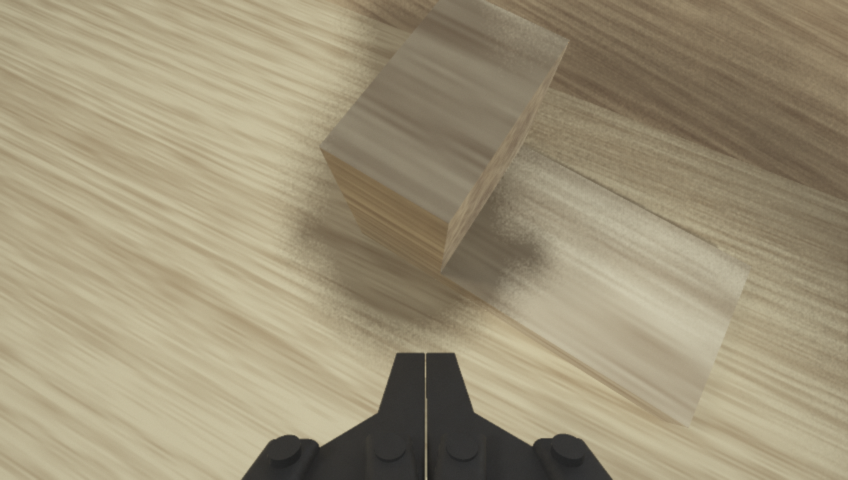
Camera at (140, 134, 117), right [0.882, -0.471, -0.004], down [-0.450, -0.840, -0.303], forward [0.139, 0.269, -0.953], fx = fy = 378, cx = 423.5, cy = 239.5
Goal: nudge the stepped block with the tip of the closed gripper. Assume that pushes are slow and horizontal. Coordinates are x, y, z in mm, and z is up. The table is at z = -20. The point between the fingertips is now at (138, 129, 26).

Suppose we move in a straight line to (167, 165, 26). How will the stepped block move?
It slides, and turns clockwise by about 15° (seen from above).

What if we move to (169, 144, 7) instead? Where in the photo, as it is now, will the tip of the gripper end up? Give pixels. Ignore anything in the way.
(495, 281)

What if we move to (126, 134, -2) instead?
(382, 385)

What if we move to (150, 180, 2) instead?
(386, 214)

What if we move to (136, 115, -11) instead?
(441, 424)
